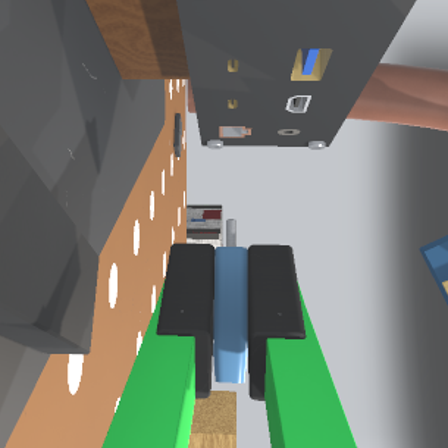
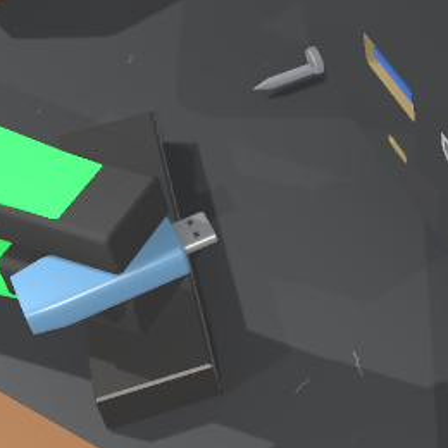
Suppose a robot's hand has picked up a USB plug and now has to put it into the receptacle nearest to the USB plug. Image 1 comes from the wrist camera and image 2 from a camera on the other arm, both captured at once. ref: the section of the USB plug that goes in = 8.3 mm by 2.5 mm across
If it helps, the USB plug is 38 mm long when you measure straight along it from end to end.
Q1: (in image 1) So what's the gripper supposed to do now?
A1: It's lined up and straight, so guide it straight in.
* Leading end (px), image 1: (231, 221)
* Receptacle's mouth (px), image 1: (232, 65)
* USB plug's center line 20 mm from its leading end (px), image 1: (230, 303)
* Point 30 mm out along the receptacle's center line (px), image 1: (232, 175)
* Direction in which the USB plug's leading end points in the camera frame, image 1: [0.03, -0.97, 0.24]
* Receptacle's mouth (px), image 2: (397, 148)
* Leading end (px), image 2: (210, 225)
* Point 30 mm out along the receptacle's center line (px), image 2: (265, 203)
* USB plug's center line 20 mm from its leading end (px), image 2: (113, 267)
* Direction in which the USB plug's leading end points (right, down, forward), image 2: [0.86, -0.37, 0.36]
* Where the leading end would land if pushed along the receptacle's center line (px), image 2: (397, 148)
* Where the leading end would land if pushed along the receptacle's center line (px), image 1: (232, 65)
